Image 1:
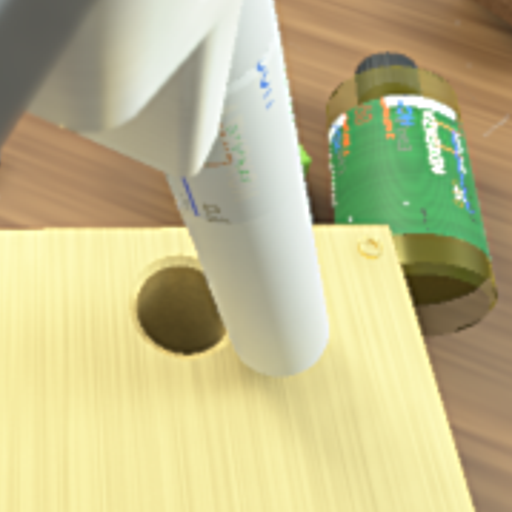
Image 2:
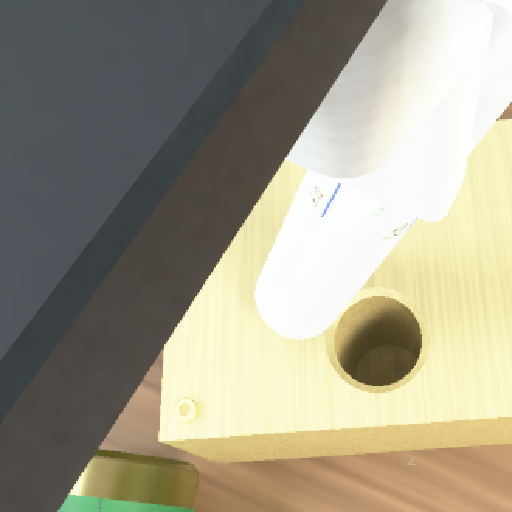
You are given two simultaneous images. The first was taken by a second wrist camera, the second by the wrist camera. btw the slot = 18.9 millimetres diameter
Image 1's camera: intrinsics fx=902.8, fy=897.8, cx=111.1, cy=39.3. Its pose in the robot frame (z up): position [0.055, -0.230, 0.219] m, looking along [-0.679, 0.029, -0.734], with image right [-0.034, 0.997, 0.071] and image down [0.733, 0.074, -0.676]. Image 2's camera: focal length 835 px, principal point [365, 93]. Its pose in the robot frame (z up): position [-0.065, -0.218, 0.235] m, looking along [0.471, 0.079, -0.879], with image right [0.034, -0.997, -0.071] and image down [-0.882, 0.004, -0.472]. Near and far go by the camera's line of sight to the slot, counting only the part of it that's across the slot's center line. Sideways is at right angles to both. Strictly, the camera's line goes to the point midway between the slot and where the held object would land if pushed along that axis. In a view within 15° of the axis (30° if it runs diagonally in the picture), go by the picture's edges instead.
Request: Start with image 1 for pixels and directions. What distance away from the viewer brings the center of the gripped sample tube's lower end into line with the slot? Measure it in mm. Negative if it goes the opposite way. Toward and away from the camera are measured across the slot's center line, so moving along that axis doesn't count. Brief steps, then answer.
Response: Image 1: lower end at [278, 329], slot at [184, 305]
Image 2: lower end at [297, 296], slot at [377, 338]
Let g be the gap along the axis, d the offset away from image 1's camera, and s the offset to the right in image 1
s ≈ 18.0 mm
In image 1 it looks 1.1 mm out along the axis: 0.46 g + 0.88 d - 0.09 s = 1.1
In image 2 it looks 12.8 mm out along the axis: 0.21 g - 0.76 d + 0.62 s = 12.8
Solving: g = 6.6 mm, d = -0.3 mm
Final answer: 0.3

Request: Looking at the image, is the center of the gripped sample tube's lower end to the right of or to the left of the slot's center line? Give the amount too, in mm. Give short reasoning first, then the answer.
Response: Lower end at [278, 329], slot at [184, 305]
Gap along the axis ≈ 6.7 mm
Pushed straight in, it lands at [271, 344]
Its miss has a component of 95.6 px to the right
Scale that way ≈ 5.3 px/mm
Offset = 95.6 / 5.3 = 18.0 mm
Final answer: right, 18.0 mm

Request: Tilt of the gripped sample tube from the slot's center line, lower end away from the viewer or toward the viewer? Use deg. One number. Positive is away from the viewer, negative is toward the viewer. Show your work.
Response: Lower end at [278, 329]
50 mm back along its center line: [241, 196]
If it were straight, that would be at [350, 179]
The difference has a component of 45.0 px toward the viewer
At about 5.53 px/mm, that's 45.0 / 5.53 = 8.1 mm
Its tail end leans asin(8.1 / 50) = 9° that way, so its lower end points away from the viewer
Final answer: 9

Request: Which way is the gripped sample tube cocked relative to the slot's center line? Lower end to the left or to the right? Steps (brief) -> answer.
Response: Lower end at [278, 329]
50 mm back along its center line: [241, 196]
If it were straight, that would be at [350, 179]
The difference has a component of 96.3 px to the left
At about 7.09 px/mm, that's 96.3 / 7.09 = 13.6 mm
Its tail end leans asin(13.6 / 50) = 16° that way, so its lower end points to the right
Final answer: right
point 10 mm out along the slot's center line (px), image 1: [191, 280]
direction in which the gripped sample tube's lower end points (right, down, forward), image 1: [0.25, 0.63, 0.74]
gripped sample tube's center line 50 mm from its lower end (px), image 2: [353, 206]
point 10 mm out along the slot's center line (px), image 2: [374, 328]
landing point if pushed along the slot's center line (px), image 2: [302, 304]
